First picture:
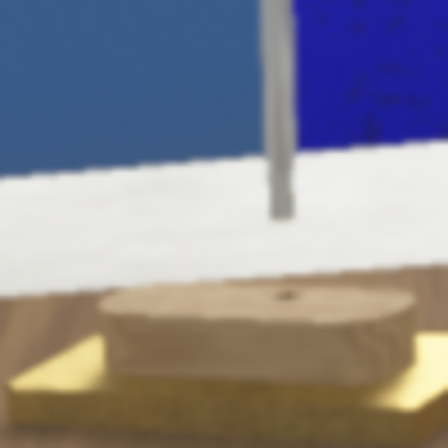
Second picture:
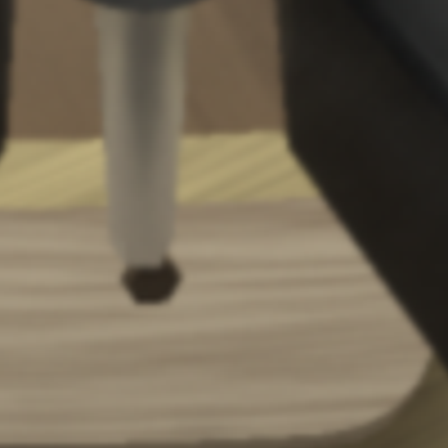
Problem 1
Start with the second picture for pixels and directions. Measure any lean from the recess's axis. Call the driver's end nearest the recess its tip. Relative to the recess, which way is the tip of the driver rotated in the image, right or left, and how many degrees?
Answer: Left, 4 degrees
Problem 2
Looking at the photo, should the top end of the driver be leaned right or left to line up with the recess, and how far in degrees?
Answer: Left, 4°
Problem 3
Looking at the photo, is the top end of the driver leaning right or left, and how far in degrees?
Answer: Right, 4°
